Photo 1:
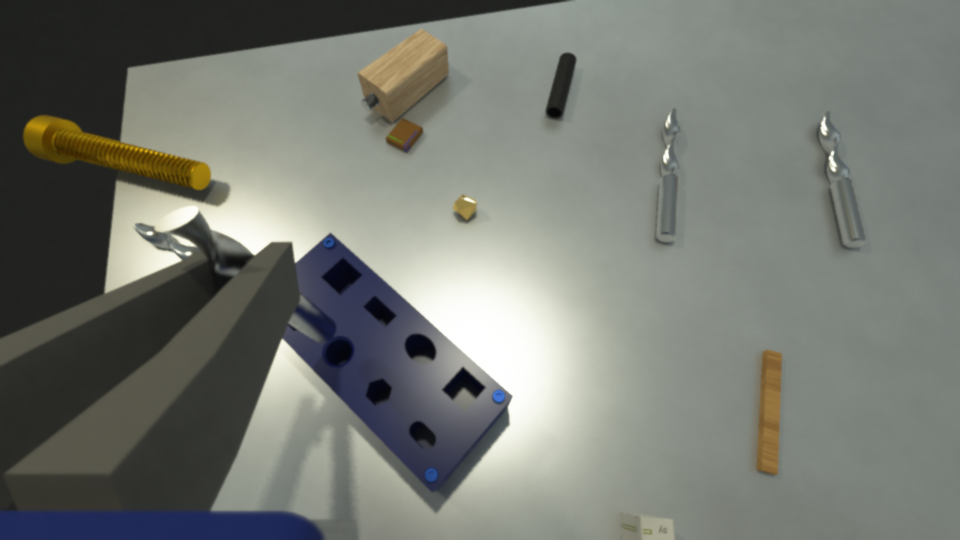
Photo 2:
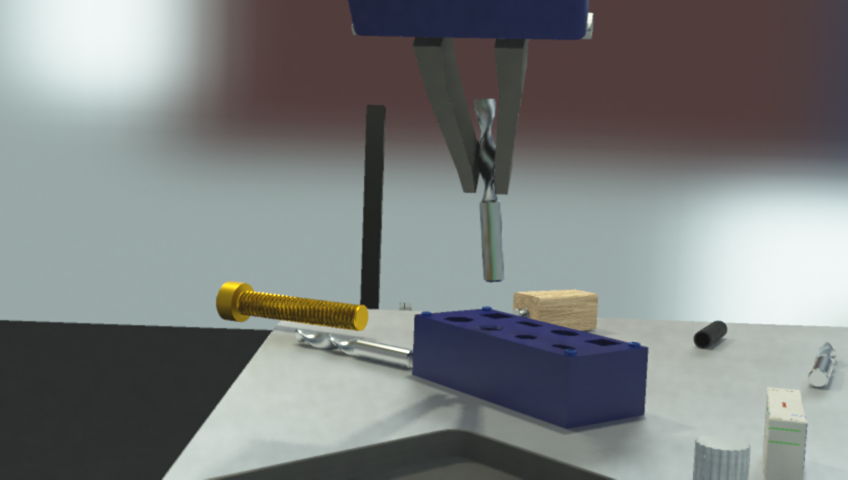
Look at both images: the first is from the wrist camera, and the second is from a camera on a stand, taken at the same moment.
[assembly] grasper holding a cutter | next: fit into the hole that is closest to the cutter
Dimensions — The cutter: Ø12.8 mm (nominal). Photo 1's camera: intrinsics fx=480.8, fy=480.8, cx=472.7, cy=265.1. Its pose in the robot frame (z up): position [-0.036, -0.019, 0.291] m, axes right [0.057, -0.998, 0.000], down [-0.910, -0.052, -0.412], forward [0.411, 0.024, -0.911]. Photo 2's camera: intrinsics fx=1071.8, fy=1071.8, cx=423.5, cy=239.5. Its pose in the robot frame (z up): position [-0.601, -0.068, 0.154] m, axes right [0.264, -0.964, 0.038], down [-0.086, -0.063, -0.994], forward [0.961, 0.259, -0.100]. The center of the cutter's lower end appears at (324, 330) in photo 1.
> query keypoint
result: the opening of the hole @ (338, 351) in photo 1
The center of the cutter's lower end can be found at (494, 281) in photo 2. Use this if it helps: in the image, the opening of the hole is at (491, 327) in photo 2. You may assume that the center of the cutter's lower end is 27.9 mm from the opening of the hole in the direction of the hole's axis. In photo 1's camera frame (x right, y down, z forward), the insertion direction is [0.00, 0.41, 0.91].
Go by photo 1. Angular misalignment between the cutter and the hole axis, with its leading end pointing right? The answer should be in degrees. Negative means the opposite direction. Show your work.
Leading end at (324, 330)
50 mm back along its center line: (275, 293)
If it were straight, that would be at (288, 293)
The difference has a component of 12.6 px left
At about 2.58 px/mm, that's 12.6 / 2.58 = 4.9 mm
Its back end leans asin(4.9 / 50) = 6° that way, so its leading end points right
Answer: +6

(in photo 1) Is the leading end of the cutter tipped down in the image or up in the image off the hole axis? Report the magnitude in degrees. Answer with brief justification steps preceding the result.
Leading end at (324, 330)
50 mm back along its center line: (275, 293)
If it were straight, that would be at (288, 293)
The difference has a component of 0.1 px down in the image
At about 2.45 px/mm, that's 0.1 / 2.45 = 0.0 mm
Its back end leans asin(0.0 / 50) = 0° that way
Answer: 0 deg

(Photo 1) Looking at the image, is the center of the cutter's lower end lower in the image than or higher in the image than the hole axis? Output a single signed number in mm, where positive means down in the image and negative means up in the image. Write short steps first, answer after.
Leading end at (324, 330), hole at (338, 351)
Gap along the axis ≈ 27.9 mm
Pushed straight in, it lands at (339, 345)
Its miss has a component of 5.8 px up in the image
Scale that way ≈ 1.85 px/mm
Offset = 5.8 / 1.85 = 3.1 mm
Answer: -3.1
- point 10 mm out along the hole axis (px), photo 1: (333, 346)
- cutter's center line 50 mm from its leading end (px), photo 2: (489, 197)
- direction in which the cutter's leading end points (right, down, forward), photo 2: [0.06, 1.00, 0.08]
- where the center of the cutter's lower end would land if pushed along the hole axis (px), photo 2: (492, 327)

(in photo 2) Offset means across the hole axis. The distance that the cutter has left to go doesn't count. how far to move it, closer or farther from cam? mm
closer, 3.1 mm

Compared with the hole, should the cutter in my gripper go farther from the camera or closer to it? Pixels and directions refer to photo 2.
It should go closer to the camera.
